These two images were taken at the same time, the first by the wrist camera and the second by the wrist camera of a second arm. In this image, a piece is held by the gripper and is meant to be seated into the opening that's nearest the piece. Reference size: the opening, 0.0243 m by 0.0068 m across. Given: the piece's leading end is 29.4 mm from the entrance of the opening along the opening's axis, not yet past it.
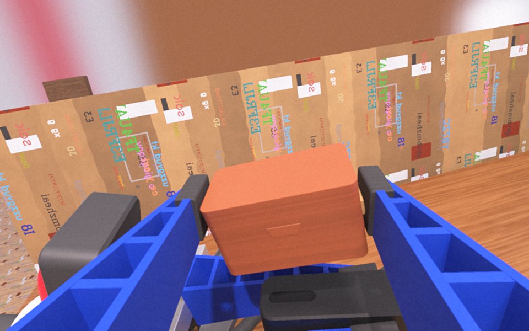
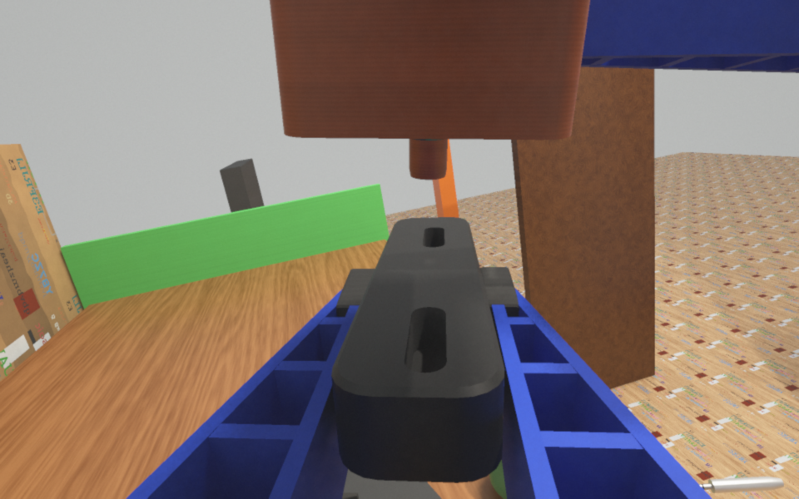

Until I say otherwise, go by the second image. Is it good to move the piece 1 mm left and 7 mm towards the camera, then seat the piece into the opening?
Not yet. Tilt the piece's tail end 2° left and 7° away from the camera, pivoting on its tip. Then make that move, and push it straight in.
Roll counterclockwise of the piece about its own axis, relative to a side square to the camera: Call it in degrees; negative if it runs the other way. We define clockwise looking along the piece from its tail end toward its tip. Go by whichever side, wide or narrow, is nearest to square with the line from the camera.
-2
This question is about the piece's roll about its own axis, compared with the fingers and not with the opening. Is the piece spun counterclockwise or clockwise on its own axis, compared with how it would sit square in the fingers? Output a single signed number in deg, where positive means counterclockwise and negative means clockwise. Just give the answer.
-1
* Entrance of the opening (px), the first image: (292, 296)
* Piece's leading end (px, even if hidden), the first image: (299, 253)
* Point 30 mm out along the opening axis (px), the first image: (284, 251)
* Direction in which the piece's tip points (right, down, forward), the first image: [0.27, 0.85, 0.46]
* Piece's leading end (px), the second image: (429, 163)
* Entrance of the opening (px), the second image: (427, 335)
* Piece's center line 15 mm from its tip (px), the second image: (431, 70)
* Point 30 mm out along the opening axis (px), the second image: (422, 164)
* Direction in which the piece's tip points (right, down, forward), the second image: [0.01, 0.92, 0.40]
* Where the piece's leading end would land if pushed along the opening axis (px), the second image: (433, 318)
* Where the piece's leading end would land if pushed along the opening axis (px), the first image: (305, 297)
